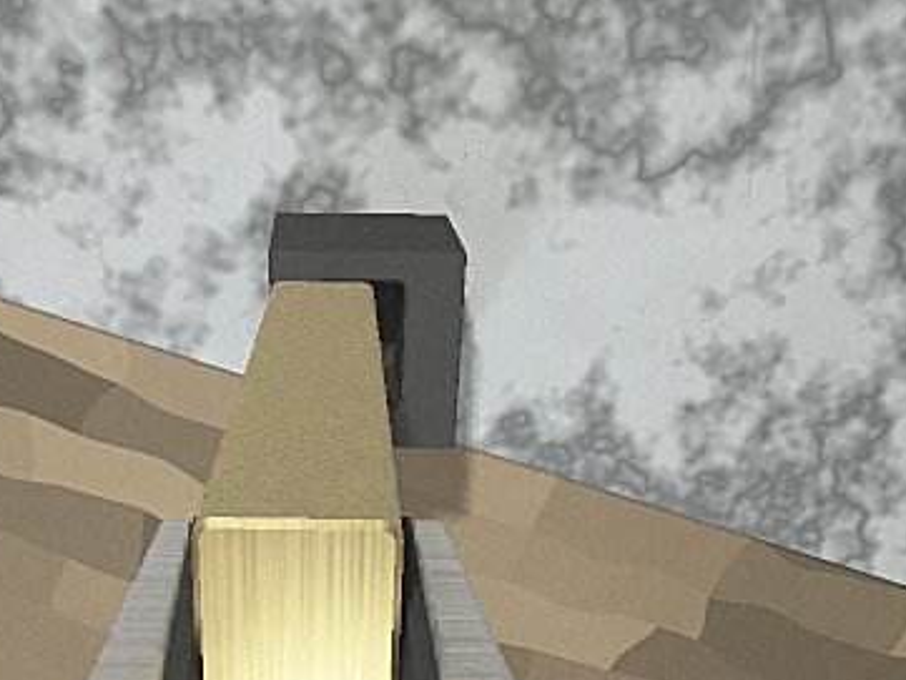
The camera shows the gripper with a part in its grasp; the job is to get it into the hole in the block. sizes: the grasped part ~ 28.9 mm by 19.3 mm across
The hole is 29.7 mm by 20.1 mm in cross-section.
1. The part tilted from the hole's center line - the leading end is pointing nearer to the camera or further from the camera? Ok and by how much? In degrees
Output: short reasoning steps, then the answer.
If it were straight, the part would be seen about 18° from end-on
It's seen about 14° from end-on
Its tail end leans 18 - 14 = 4° nearer to the camera, so its leading end points further from the camera
Answer: further, 4 deg

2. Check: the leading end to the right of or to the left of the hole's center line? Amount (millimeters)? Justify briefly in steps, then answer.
Leading end at [322, 356], hole at [360, 345]
Gap along the axis ≈ 42.7 mm
Pushed straight in, it lands at [321, 298]
Its miss has a component of 36.0 px to the left
Scale that way ≈ 4.34 px/mm
Offset = 36.0 / 4.34 = 8.3 mm
Answer: left, 8.3 mm

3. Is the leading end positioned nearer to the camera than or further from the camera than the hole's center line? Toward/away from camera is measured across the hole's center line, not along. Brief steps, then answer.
Leading end at [322, 356], hole at [360, 345]
Gap along the axis ≈ 42.7 mm
Pushed straight in, it lands at [321, 298]
Its miss has a component of 50.0 px nearer to the camera
Scale that way ≈ 4.24 px/mm
Offset = 50.0 / 4.24 = 11.8 mm
Answer: nearer

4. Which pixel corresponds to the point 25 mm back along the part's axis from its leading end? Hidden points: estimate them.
[319, 391]
